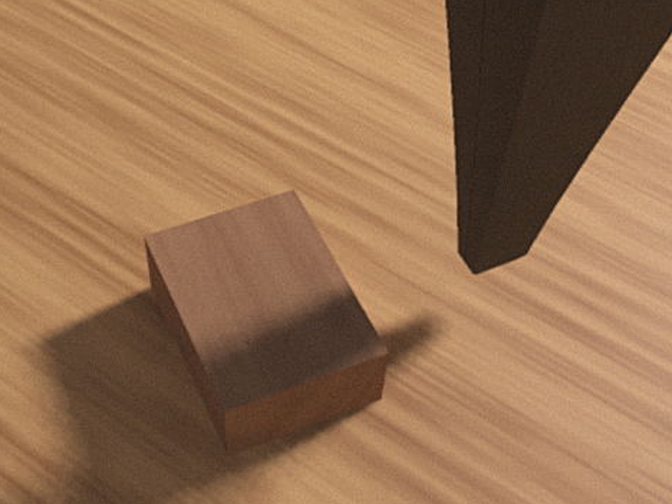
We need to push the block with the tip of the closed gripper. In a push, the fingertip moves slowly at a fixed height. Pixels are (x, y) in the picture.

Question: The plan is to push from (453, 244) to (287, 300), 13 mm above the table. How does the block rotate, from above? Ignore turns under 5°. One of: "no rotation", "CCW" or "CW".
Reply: no rotation
